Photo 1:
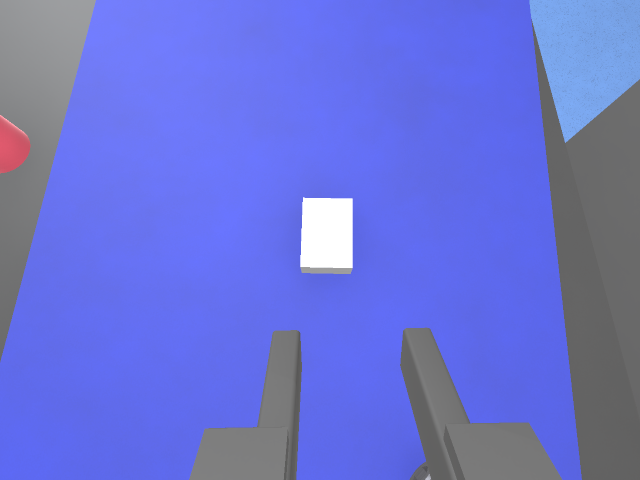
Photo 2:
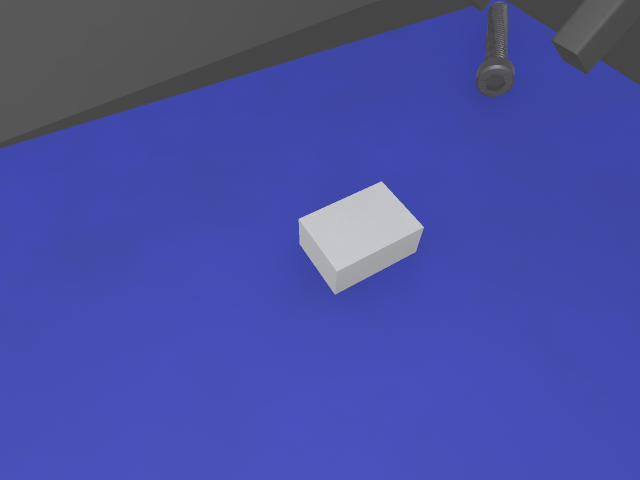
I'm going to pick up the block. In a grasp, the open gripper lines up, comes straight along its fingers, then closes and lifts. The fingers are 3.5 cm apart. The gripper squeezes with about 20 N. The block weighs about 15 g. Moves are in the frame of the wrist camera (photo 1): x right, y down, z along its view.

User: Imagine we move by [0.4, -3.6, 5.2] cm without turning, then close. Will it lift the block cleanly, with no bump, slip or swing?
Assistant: No.

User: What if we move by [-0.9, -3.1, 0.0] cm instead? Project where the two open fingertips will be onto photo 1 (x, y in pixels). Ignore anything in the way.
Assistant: [274, 260] and [375, 258]

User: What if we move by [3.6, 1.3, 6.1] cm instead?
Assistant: [378, 342] and [447, 341]

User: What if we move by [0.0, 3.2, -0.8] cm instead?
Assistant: [300, 455] and [406, 453]
